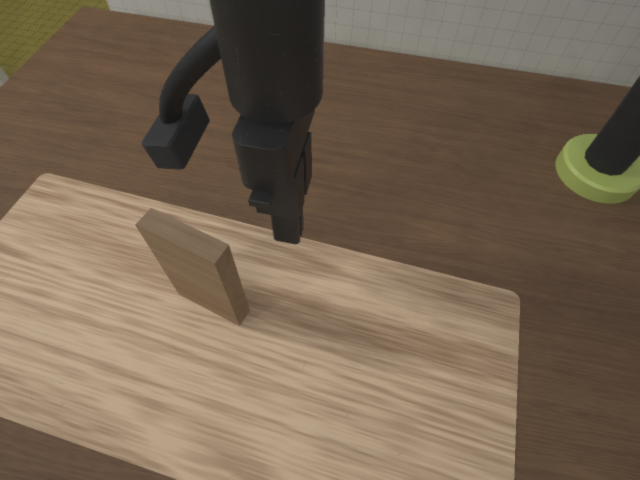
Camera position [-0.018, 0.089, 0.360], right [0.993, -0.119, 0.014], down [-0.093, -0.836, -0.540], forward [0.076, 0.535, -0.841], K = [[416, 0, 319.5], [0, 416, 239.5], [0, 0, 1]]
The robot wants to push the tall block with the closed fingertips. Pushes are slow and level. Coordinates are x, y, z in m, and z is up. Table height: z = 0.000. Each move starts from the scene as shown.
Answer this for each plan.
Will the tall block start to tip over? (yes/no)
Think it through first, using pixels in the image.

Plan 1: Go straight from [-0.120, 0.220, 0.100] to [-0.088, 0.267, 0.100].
Center of mass: [200, 273]
Path: [141, 300] to [192, 237]
The push is 0.100 m up, and the edge of the base is 0.009 m past the center of mass.
Tipping takes table friction over about 0.1, and most tables have more.
Answer: yes

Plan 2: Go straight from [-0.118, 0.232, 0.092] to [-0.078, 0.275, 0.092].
Center of mass: [200, 273]
Path: [150, 288] to [208, 233]
The push is 0.092 m up, and the edge of the base is 0.009 m past the center of mass.
Tipping takes table friction over about 0.1, and most tables have more.
Answer: yes
